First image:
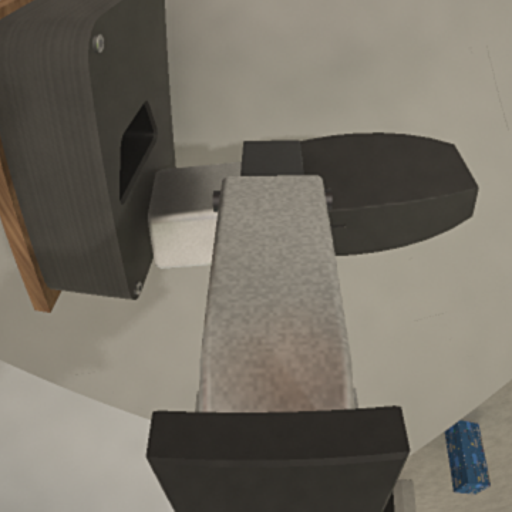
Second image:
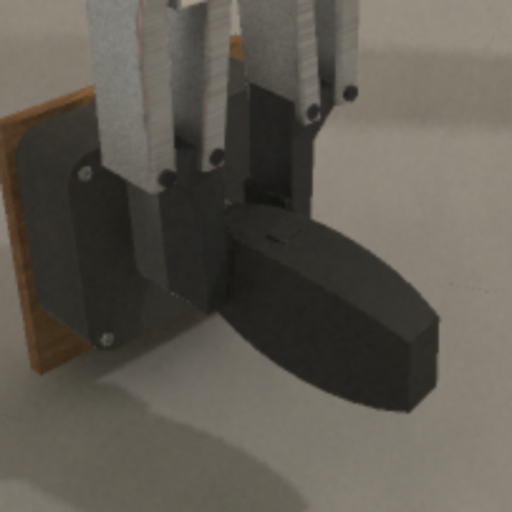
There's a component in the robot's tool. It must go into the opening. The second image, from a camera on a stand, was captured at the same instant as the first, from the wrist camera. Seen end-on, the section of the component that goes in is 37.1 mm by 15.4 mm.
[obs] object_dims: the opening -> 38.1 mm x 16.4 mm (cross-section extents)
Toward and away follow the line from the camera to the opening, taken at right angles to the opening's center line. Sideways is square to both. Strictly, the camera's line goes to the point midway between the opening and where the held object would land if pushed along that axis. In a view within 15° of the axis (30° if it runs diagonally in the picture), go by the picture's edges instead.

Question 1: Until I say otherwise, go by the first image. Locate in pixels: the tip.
[157, 210]

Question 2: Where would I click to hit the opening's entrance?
[138, 144]

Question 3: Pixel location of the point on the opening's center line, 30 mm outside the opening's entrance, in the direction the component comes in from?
[237, 149]

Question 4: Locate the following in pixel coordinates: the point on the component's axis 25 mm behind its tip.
[236, 203]

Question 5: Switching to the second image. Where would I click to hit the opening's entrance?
[199, 189]

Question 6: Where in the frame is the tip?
[150, 210]

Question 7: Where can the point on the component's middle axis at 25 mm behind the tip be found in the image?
[211, 245]

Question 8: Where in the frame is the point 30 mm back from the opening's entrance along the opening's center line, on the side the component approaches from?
[263, 221]

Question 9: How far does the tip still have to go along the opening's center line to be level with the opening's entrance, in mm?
4.7 mm

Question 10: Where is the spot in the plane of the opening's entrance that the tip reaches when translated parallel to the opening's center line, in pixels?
[140, 205]

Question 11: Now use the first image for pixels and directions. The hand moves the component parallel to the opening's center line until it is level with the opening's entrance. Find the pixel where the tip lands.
[143, 209]

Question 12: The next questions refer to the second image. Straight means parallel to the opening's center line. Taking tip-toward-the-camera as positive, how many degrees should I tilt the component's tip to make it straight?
-9 degrees

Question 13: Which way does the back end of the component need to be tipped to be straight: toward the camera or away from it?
The back end needs to be tipped toward the camera.

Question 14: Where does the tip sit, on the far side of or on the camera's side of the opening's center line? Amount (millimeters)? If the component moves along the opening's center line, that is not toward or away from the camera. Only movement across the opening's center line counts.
camera's side, 18.1 mm

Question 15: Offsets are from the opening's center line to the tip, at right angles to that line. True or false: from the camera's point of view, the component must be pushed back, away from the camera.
True

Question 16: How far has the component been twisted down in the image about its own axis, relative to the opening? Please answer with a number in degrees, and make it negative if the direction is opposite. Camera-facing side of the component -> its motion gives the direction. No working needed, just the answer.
5

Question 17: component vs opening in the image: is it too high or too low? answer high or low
low

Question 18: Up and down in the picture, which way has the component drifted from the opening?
Down

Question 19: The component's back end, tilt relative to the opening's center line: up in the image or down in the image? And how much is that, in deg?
down, 1°

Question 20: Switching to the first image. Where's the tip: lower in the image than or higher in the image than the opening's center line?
lower
